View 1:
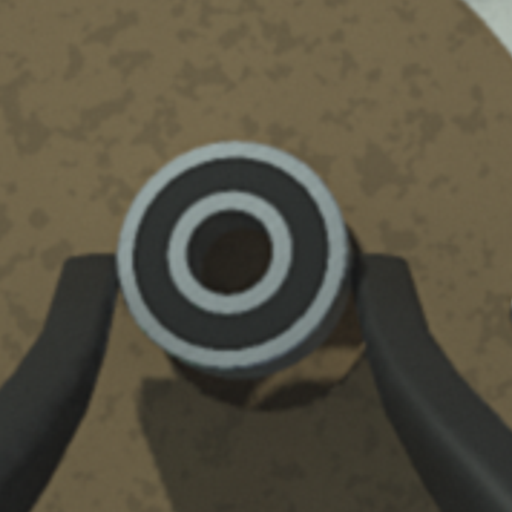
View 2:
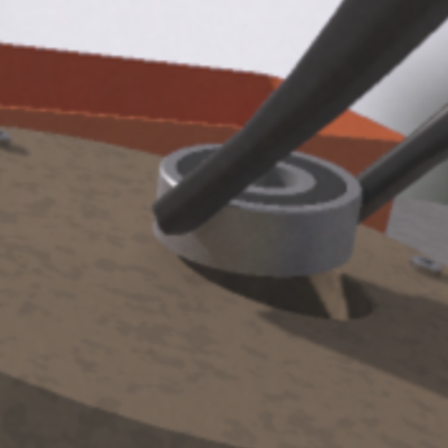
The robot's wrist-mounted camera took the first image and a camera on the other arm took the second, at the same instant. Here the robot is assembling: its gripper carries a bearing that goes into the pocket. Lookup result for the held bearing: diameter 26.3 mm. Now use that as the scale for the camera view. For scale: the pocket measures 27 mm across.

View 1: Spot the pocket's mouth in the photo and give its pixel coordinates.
[266, 300]
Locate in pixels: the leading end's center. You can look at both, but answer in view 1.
[242, 269]
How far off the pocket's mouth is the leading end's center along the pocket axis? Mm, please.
4 mm
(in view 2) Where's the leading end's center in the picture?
[253, 236]
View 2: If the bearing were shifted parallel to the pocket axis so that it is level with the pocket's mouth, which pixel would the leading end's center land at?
[244, 265]
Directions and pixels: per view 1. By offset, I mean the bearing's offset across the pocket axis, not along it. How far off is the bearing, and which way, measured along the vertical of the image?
3 mm toward the top
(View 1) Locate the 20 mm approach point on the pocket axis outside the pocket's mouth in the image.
[271, 276]
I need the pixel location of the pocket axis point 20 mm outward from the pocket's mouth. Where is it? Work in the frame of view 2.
[322, 132]
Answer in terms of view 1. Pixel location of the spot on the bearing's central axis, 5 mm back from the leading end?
[235, 259]
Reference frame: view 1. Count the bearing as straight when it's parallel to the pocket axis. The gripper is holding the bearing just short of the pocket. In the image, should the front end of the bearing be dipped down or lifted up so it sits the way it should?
up
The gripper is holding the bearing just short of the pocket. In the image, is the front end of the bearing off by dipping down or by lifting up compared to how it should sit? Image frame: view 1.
down
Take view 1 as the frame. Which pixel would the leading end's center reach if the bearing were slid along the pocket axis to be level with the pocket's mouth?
[242, 274]
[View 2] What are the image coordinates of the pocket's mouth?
[276, 274]
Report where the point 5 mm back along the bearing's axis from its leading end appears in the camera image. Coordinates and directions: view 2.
[258, 201]
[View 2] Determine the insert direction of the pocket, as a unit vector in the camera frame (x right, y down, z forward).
[-0.31, 0.93, 0.18]
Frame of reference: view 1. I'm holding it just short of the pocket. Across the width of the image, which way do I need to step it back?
To the right.
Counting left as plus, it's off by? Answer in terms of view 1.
3 mm
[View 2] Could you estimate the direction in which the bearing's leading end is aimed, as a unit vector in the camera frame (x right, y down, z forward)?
[-0.15, 0.95, 0.28]
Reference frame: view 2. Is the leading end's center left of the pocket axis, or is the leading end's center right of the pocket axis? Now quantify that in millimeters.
4 mm left
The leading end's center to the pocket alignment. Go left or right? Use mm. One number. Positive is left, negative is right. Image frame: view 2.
-4
